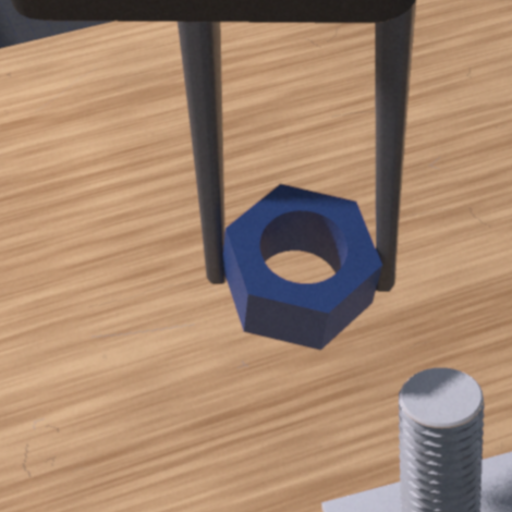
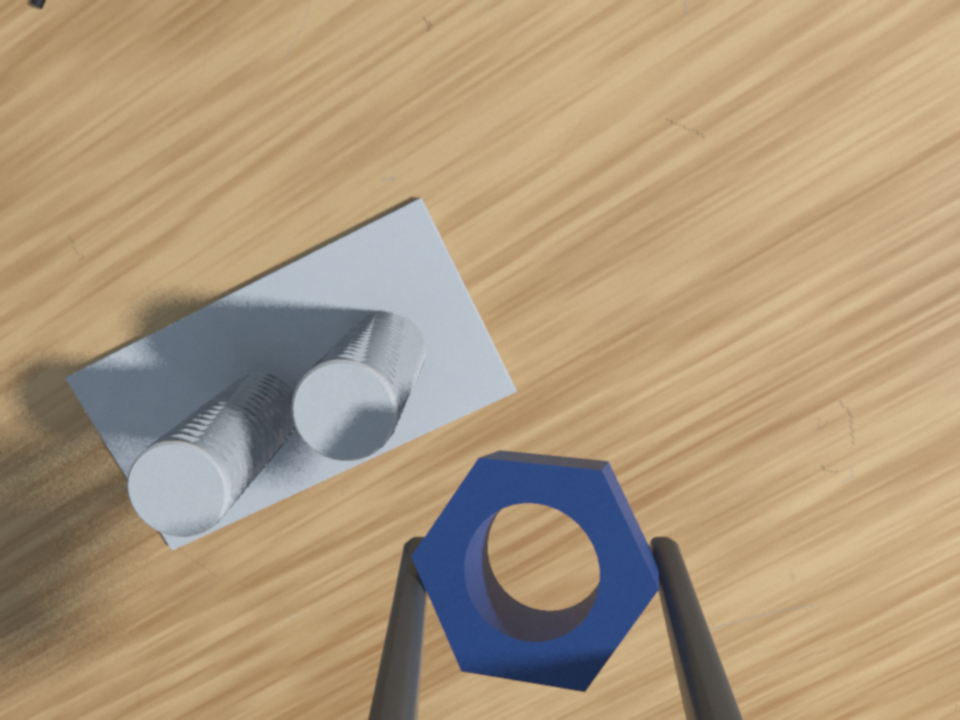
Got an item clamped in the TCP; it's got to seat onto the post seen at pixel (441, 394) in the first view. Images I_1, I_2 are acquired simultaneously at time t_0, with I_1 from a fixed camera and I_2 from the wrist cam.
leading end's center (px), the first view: [297, 286]
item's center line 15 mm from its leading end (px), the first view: [302, 251]
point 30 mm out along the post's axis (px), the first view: [442, 296]
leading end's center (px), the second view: [546, 549]
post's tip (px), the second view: [343, 412]
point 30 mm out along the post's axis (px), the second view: [300, 473]
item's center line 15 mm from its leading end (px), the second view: [532, 569]
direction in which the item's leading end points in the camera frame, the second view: [0.22, 0.05, 0.97]
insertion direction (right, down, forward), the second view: [0.03, -0.23, 0.97]
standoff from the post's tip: 13 mm
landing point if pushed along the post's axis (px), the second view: [542, 517]
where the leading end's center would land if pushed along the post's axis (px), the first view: [300, 325]
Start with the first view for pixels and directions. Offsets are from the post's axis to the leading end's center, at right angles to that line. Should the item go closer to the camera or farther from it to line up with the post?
Closer
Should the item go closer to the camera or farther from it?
Closer
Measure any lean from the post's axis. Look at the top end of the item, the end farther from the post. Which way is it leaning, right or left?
Right
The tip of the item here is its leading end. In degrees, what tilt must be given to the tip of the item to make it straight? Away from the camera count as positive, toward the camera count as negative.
-17.1°
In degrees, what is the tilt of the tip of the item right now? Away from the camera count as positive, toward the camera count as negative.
+17.1°
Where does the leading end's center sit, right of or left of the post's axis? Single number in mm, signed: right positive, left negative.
-33
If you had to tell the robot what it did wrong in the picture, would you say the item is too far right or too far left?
I'd say it's too far left.
